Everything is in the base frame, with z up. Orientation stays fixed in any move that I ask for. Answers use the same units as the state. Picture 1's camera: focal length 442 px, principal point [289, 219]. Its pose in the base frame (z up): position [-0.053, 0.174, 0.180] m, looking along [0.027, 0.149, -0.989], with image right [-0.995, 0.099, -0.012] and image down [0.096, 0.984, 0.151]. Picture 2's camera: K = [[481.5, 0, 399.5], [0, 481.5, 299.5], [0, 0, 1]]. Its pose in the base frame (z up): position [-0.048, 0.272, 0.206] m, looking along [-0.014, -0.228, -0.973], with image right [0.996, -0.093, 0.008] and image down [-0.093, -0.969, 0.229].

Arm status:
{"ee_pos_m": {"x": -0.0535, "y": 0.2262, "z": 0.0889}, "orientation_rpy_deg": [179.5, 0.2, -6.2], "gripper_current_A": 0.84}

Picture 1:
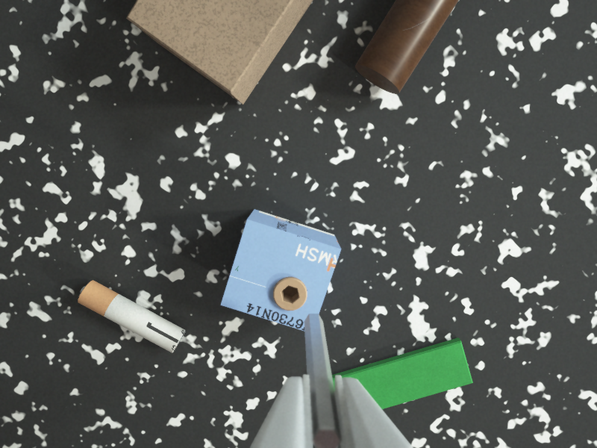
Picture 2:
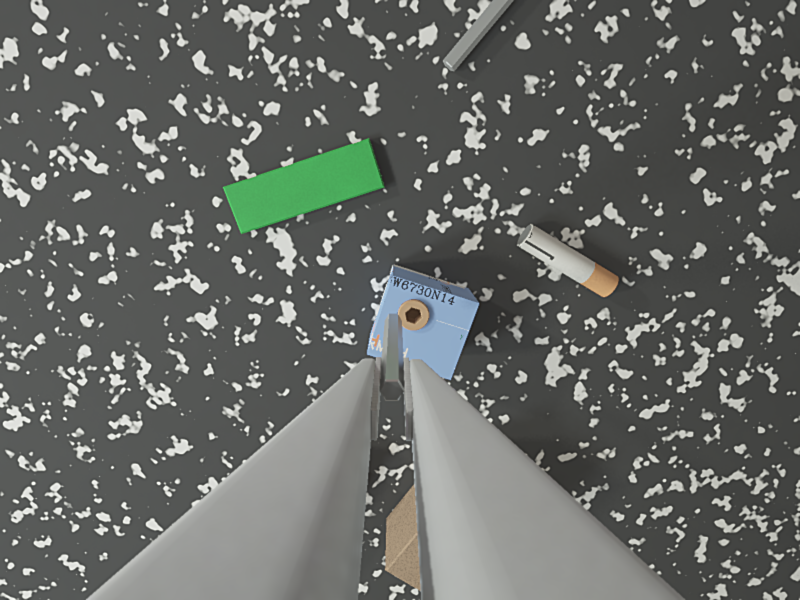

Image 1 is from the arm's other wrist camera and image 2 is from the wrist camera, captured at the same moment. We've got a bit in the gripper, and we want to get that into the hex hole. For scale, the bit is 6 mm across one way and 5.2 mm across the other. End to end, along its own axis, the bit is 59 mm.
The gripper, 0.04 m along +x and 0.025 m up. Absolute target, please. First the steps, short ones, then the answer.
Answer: Now at {"x": -0.0535, "y": 0.2262, "z": 0.0889}
Move by {"x": 0.0400, "y": 0.0000, "z": 0.0250}
x: -0.0535 + 0.0400 = -0.0135
y: 0.2262 + 0.0000 = 0.2262
z: 0.0889 + 0.0250 = 0.1139
Answer: {"x": -0.0135, "y": 0.2262, "z": 0.1139}
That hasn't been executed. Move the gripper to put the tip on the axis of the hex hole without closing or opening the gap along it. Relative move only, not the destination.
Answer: {"x": 0.0073, "y": -0.0036, "z": 0.0000}
